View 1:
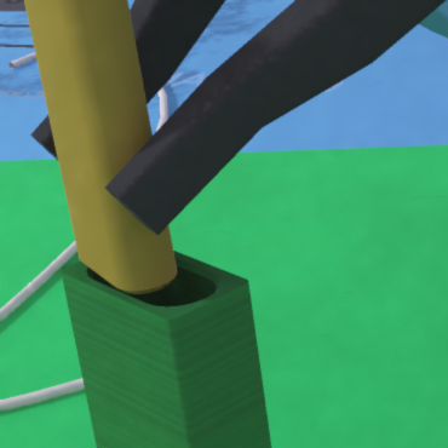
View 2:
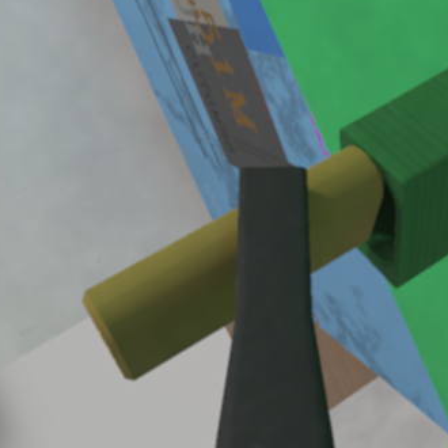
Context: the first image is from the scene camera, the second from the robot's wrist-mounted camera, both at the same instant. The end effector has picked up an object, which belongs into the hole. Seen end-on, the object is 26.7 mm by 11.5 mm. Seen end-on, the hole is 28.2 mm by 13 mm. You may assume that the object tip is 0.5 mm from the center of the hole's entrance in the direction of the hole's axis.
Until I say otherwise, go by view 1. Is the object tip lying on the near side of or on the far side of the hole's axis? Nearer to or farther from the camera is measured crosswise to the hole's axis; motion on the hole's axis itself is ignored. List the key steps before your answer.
View 1: leading end at (128, 270), hole at (152, 275)
View 2: leading end at (362, 193), hole at (370, 213)
Let g be the gap along the axis, d the offset away from view 1's camera, and s the offset to the right in view 1
s ≈ -4.1 mm
In view 1 it looks 1.8 mm out along the axis: 0.91 g + 0.42 d = 1.8
In view 2 it looks -0.8 mm out along the axis: 0.92 g - 0.39 d + 0.01 s = -0.8
Solving: g = 0.5 mm, d = 3.2 mm
Final answer: Far side
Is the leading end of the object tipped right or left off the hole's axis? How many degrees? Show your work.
Leading end at (128, 270)
30 mm back along its center line: (97, 113)
If it were straight, that would be at (100, 114)
The difference has a component of 2.9 px left
At about 5.87 px/mm, that's 2.9 / 5.87 = 0.5 mm
Its back end leans asin(0.5 / 30) = 1° that way, so its leading end points right
Final answer: 1° right
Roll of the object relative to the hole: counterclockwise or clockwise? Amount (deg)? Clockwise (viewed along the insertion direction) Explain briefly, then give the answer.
Across its leading end, its midline runs from (105, 277) to (151, 262)
Matched to the hole, that would run from (108, 279) to (148, 260)
So it's rolled about 12° clockwise
Final answer: 12° clockwise
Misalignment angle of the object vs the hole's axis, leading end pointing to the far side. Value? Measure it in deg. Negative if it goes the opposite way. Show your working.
Leading end at (128, 270)
30 mm back along its center line: (97, 113)
If it were straight, that would be at (100, 114)
The difference has a component of 1.4 px to the far side
At about 1.86 px/mm, that's 1.4 / 1.86 = 0.8 mm
Its back end leans asin(0.8 / 30) = 2° that way, so its leading end points to the near side
Final answer: -2
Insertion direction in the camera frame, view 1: [0.08, 0.89, 0.45]
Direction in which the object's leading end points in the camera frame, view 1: [0.10, 0.90, 0.43]
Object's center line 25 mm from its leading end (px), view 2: (252, 256)
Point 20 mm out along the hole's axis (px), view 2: (285, 265)
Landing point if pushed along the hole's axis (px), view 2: (364, 192)
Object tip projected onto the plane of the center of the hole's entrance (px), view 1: (128, 272)
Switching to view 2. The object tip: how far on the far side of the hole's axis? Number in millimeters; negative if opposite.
-3.2
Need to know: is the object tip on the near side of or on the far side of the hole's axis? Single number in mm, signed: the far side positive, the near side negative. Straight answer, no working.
-3.2
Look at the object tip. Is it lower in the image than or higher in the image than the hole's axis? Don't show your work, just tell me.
Higher
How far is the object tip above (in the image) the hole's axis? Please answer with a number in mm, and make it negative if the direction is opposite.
4.1
